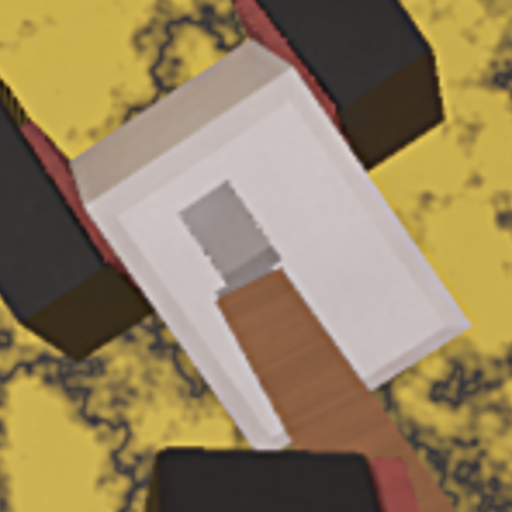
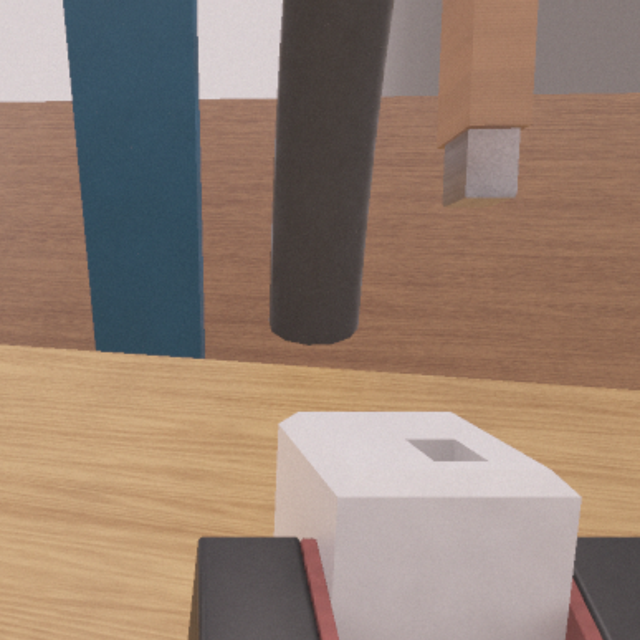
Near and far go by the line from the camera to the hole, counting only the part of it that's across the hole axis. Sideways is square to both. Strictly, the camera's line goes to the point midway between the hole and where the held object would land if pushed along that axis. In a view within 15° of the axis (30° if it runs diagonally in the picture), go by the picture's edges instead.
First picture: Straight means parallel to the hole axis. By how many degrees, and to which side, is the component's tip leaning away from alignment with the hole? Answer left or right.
3.3 degrees, left
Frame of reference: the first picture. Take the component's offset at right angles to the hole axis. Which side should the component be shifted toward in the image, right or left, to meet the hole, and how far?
Right, 1 mm
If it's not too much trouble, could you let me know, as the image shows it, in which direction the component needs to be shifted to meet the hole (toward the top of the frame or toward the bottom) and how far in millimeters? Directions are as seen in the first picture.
Toward the top of the frame, 1 mm
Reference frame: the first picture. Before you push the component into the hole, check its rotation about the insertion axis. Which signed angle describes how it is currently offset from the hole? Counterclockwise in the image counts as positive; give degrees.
-6.4°
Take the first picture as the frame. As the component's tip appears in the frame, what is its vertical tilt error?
Tip tilted up
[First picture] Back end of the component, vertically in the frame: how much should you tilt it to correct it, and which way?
5.1°, up
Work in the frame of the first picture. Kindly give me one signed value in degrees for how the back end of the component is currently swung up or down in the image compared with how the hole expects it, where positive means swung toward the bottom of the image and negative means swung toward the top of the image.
+5.1°
